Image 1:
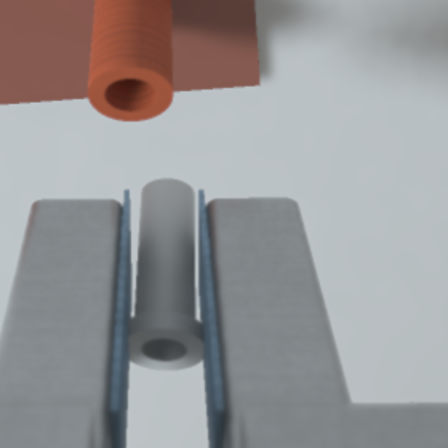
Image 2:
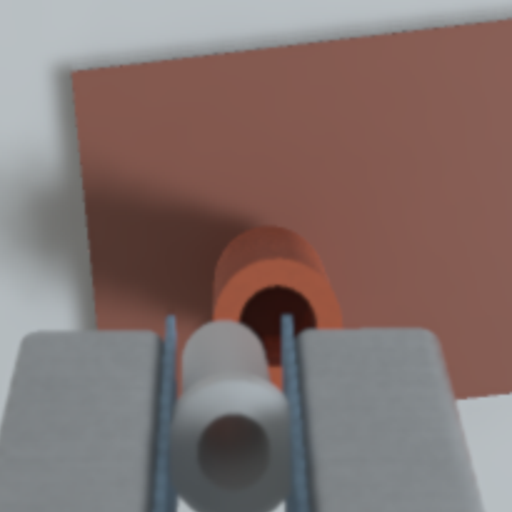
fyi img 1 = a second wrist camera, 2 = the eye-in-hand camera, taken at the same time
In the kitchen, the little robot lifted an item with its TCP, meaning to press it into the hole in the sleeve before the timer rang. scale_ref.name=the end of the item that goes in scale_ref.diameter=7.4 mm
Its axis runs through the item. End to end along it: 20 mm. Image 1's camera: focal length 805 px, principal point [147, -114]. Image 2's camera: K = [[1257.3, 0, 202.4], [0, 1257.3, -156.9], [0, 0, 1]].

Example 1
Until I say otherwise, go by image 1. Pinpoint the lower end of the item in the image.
[167, 194]
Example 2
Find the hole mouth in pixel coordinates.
[130, 95]
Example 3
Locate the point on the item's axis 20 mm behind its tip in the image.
[164, 346]
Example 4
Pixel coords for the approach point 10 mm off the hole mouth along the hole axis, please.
[128, 152]
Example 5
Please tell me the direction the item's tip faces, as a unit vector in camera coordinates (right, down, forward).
[0.04, -0.57, 0.82]
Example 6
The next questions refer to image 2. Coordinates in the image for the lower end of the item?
[223, 363]
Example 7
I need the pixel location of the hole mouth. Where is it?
[277, 326]
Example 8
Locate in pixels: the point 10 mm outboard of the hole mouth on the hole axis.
[282, 351]
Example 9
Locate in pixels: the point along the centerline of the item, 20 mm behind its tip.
[233, 449]
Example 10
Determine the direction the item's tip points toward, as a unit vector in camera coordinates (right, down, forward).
[-0.02, 0.10, 0.99]
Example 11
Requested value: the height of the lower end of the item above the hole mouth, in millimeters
16 mm
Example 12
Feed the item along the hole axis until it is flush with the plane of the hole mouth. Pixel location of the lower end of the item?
[223, 321]
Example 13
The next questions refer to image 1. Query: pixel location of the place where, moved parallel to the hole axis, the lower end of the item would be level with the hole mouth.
[166, 97]
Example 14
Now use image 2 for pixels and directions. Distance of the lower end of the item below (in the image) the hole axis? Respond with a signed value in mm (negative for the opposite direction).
0
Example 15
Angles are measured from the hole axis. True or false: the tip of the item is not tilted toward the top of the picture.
False
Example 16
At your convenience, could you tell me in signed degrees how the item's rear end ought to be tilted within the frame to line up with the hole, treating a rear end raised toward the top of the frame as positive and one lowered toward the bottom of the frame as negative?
+3°
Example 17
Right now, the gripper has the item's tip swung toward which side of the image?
Left
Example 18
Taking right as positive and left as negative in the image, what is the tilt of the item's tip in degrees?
-2°
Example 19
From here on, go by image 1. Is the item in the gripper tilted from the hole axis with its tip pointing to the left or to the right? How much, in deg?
right, 2 deg
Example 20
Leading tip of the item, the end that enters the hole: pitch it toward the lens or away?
Toward the lens
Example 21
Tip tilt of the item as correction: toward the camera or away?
As correction, the tip should be tilted 3° toward the camera.
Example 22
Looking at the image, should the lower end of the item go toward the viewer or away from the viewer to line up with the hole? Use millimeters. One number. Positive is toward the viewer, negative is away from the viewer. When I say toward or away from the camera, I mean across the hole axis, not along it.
0
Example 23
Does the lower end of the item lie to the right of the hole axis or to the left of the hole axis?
right
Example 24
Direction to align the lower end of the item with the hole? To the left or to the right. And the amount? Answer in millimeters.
left, 6 mm
